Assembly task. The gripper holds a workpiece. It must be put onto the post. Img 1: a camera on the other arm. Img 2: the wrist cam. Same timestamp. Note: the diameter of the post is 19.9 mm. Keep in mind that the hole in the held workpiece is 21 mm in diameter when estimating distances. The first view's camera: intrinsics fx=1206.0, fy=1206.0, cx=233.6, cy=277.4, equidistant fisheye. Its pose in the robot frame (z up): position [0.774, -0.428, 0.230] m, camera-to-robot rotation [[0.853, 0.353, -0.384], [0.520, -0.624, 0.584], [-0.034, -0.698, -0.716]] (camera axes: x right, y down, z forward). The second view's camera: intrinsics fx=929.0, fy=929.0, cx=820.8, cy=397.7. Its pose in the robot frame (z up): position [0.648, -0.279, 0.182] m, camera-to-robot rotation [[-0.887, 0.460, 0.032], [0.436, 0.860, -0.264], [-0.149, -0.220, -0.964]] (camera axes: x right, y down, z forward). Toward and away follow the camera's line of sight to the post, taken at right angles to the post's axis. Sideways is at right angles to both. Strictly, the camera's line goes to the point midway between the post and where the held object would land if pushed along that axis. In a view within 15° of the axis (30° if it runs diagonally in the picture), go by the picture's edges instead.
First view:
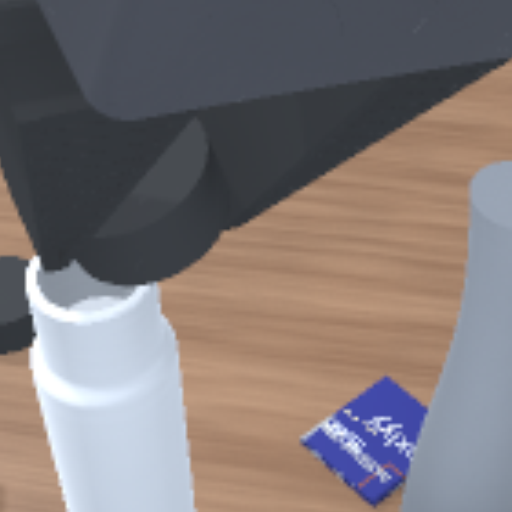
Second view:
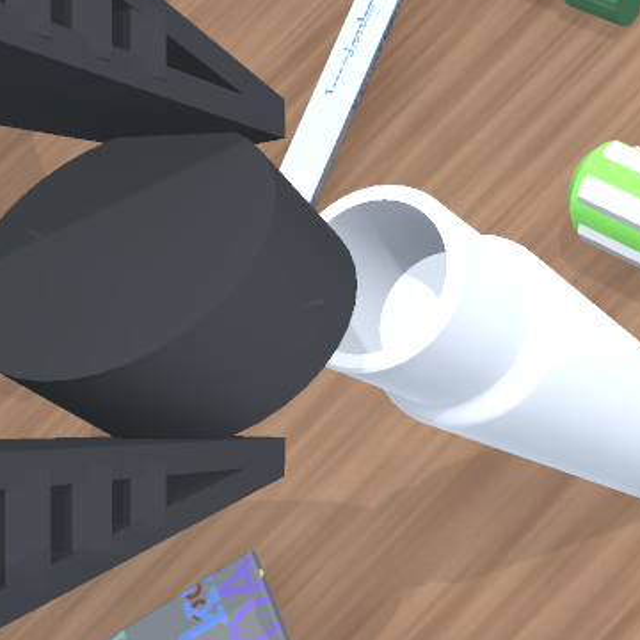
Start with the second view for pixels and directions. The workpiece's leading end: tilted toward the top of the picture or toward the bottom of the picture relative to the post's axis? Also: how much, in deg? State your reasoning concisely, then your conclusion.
Leading end at (223, 324)
10 mm back along its center line: (135, 254)
If it were straight, that would be at (122, 285)
The difference has a component of 33.9 px toward the top of the picture
At about 13.26 px/mm, that's 33.9 / 13.26 = 2.6 mm
Its back end leans asin(2.6 / 10) = 15° that way, so its leading end points toward the bottom of the picture
Answer: down, 15°
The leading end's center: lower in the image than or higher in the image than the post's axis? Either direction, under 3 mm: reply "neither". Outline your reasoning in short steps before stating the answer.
Leading end at (223, 324), post at (370, 275)
Gap along the axis ≈ 11.1 mm
Pushed straight on, it lands at (309, 358)
Its miss has a component of 100.8 px toward the bottom of the picture
Scale that way ≈ 10.22 px/mm
Offset = 100.8 / 10.22 = 9.9 mm
Answer: lower
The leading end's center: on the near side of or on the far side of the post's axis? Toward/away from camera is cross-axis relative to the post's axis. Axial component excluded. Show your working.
The second view: leading end at (223, 324), post at (370, 275)
The first view: leading end at (149, 217), post at (90, 272)
Let g be the gap along the axis, d the offset away from the second view's camera, and s the offset downward in the second view
s ≈ 9.9 mm
In the second view it looks 7.6 mm out along the axis: 0.64 g + 0.77 d - 0.06 s = 7.6
In the first view it looks 6.3 mm out along the axis: 0.71 g - 0.7 d - 0.05 s = 6.3
Solving: g = 11.0 mm, d = 1.5 mm
Answer: far side
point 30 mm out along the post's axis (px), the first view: (64, 115)
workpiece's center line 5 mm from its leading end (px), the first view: (138, 195)
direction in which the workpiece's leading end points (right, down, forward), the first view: [0.27, 0.58, 0.77]
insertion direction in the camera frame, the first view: [0.03, 0.70, 0.72]
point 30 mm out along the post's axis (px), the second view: (100, 123)
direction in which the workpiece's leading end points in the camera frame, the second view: [0.12, 0.48, 0.87]
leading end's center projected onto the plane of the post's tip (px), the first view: (155, 272)
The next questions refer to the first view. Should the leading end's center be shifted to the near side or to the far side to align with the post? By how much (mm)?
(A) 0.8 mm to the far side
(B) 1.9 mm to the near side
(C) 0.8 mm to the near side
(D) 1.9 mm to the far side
D
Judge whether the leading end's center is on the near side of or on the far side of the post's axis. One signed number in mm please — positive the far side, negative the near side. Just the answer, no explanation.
-1.9
